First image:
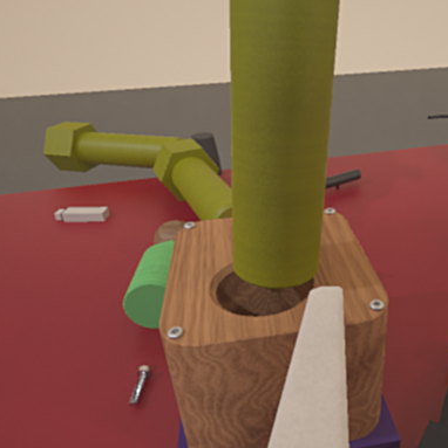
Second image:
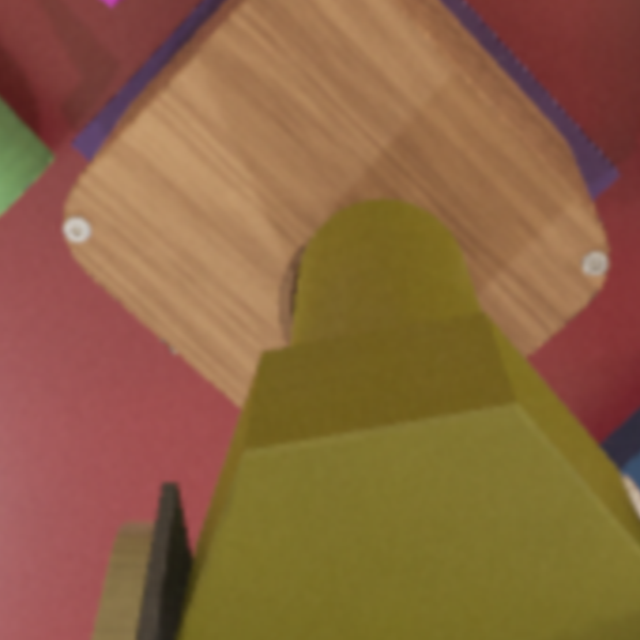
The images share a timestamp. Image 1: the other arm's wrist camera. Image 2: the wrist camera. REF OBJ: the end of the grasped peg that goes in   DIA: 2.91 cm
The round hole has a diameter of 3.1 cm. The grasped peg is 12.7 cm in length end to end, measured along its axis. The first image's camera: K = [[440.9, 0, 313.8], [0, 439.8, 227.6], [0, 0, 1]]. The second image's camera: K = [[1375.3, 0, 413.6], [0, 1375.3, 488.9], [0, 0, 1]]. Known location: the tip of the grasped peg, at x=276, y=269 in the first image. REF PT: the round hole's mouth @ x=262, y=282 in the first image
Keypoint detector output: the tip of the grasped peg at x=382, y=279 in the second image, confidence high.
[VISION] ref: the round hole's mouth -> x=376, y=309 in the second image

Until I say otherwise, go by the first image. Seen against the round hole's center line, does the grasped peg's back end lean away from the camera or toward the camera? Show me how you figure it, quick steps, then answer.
Tip at x=276, y=269
50 mm back along its center line: x=280, y=122
If it were straight, that would be at x=265, y=124
The difference has a component of 2.6 px away from the camera
At about 0.92 px/mm, that's 2.6 / 0.92 = 2.8 mm
Its back end leans asin(2.8 / 50) = 3° that way, so its tip points toward the camera
=> Away
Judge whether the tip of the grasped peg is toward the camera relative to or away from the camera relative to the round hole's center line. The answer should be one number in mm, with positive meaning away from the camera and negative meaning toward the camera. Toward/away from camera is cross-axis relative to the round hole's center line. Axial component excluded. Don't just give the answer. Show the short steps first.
The first image: tip at x=276, y=269, round hole at x=262, y=282
The second image: tip at x=382, y=279, round hole at x=376, y=309
Let g be the gap along the axis, d the offset away from the first image's camera, and s the offset to the right in the first image
s ≈ 5.1 mm
In the first image it looks 4.0 mm out along the axis: 0.82 g + 0.58 d - 0.01 s = 4.0
In the second image it looks -5.1 mm out along the axis: 0.37 g - 0.67 d - 0.64 s = -5.1
Solving: g = 2.2 mm, d = 3.9 mm
=> 3.9
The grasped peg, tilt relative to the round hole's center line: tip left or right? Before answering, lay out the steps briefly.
Tip at x=276, y=269
50 mm back along its center line: x=280, y=122
If it were straight, that would be at x=265, y=124
The difference has a component of 16.1 px right
At about 3.44 px/mm, that's 16.1 / 3.44 = 4.7 mm
Its back end leans asin(4.7 / 50) = 5° that way, so its tip points left
=> Left
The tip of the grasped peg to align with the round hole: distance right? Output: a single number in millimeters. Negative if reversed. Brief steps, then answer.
Tip at x=276, y=269, round hole at x=262, y=282
Gap along the axis ≈ 2.2 mm
Pushed straight in, it lands at x=276, y=274
Its miss has a component of 15.0 px right
Scale that way ≈ 2.96 px/mm
Offset = 15.0 / 2.96 = 5.1 mm
=> -5.1
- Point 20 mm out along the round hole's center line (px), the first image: x=257, y=230
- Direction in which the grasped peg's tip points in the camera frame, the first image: [-0.06, 0.91, 0.42]
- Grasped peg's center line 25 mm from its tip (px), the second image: x=387, y=319
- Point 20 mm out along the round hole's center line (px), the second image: x=374, y=353
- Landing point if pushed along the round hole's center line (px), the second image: x=382, y=275
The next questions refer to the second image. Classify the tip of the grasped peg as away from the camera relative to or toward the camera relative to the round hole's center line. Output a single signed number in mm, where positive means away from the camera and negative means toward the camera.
-6.3
